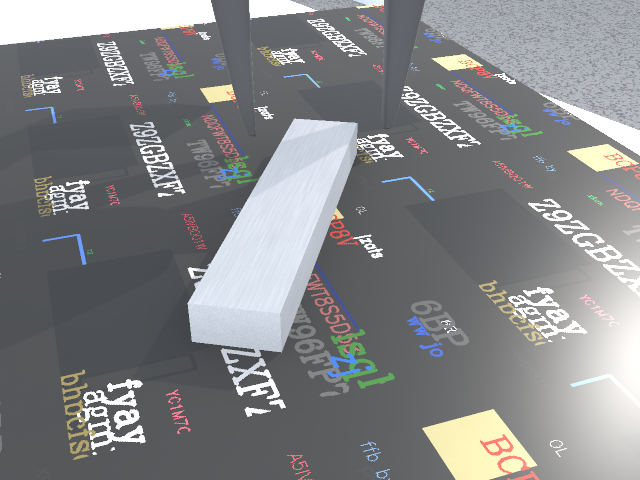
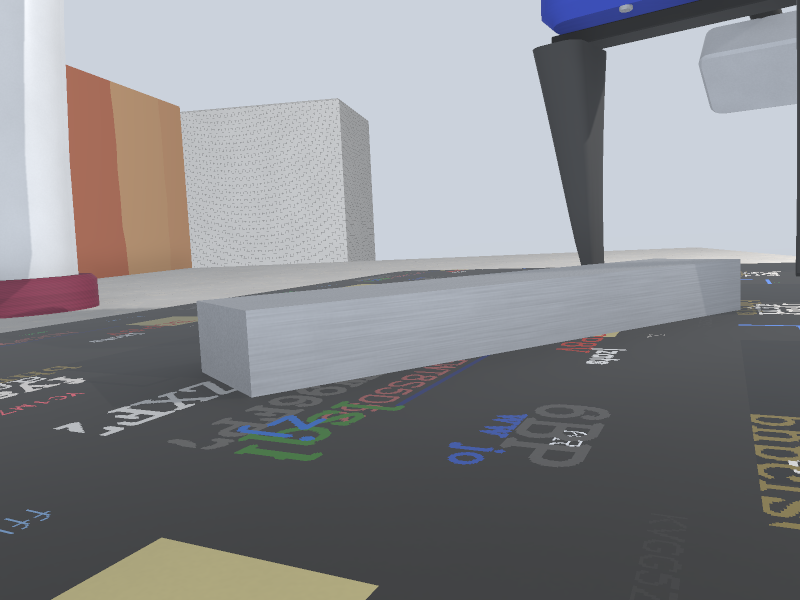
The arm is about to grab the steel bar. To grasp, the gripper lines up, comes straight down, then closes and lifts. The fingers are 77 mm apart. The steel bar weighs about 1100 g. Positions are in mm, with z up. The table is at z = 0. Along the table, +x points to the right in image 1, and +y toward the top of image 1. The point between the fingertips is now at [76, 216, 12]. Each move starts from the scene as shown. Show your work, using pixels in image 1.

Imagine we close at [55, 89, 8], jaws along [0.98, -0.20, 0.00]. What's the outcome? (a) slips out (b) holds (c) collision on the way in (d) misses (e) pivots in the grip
Open fingertips: [198, 237] and [356, 252]
Their height above the table: 8 mm
Way in: clear.
The fingers overlap it by 11 mm from their tips.
Width at the pads: 37 mm
Once gripped, the pads press on it head-on.
Weight: about 1100 g
Center of mass: [289, 213], 28 mm horizontally from the middle of where it's gripped
That's more twist than the pads can resist.
Answer: e

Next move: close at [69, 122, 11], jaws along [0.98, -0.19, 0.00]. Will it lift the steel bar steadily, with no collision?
Open fingertips: [233, 198] and [382, 211]
Their height above the table: 11 mm
Way in: clear.
The fingers overlap it by 8 mm from their tips.
Width at the pads: 37 mm
Once gripped, the pads press on it head-on.
Weight: about 1100 g
Center of mass: [289, 213], 8 mm horizontally from the middle of where it's gripped
The pads can hold that.
Answer: Yes.

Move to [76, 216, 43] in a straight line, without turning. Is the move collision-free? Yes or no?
Path of the gripper's tip: [319, 129] to [319, 79]
Height above the table: 12 mm to 43 mm
Nothing is in the way.
Answer: Yes
